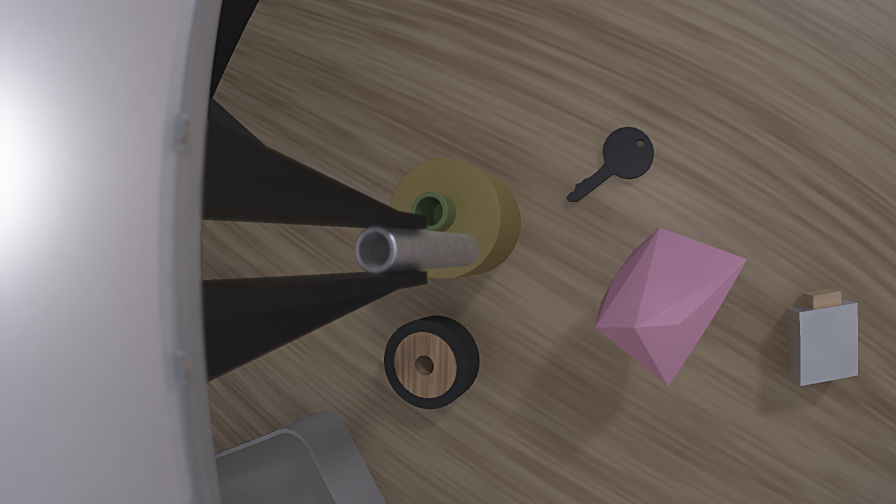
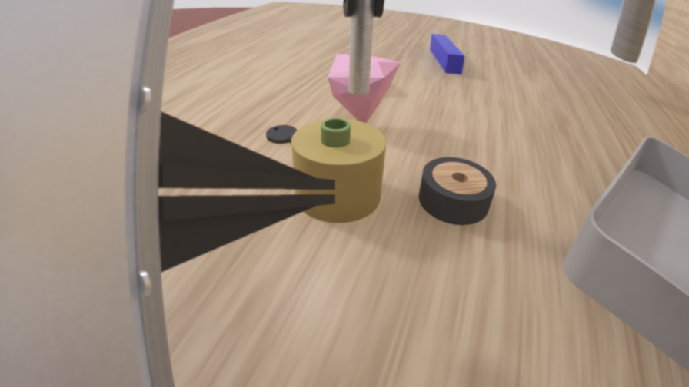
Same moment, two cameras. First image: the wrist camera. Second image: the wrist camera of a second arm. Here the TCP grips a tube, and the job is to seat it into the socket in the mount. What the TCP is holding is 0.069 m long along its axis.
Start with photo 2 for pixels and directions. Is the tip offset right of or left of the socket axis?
Right

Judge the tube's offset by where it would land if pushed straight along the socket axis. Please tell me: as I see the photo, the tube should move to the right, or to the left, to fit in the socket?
To the left

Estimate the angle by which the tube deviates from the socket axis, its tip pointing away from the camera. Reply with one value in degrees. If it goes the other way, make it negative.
0.0

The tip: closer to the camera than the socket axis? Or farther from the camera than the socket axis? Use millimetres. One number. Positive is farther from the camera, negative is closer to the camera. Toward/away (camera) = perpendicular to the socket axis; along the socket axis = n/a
22

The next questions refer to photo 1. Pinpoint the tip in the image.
[464, 250]

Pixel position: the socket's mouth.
[428, 211]

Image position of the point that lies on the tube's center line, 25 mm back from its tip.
[439, 250]

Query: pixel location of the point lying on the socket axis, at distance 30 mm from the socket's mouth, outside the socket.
[396, 205]

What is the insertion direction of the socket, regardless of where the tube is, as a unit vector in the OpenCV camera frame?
[0.37, 0.00, 0.93]

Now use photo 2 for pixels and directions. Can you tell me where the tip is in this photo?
[358, 90]

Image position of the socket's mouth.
[335, 124]

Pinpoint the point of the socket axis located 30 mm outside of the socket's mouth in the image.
[336, 72]

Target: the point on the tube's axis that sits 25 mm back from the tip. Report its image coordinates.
[360, 50]

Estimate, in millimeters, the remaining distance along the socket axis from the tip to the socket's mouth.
11 mm

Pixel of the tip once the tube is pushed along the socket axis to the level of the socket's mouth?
[357, 108]

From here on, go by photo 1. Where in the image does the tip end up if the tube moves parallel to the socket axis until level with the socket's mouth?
[473, 250]
